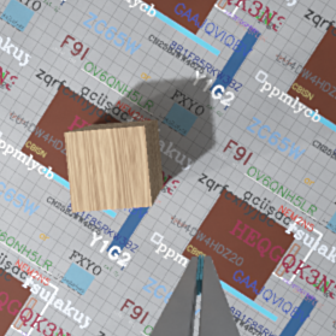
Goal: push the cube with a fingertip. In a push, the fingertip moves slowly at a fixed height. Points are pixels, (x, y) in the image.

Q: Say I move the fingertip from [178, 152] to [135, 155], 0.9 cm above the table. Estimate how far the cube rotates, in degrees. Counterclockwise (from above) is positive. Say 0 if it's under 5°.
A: 0
